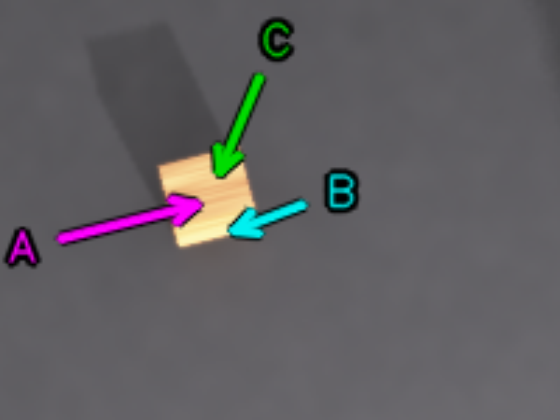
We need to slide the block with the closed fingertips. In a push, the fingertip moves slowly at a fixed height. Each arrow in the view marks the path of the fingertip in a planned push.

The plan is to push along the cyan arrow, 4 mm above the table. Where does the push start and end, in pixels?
From [302, 204] to [234, 231]

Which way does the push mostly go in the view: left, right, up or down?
left

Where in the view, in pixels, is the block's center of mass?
[208, 198]

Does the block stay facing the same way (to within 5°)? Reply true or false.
false
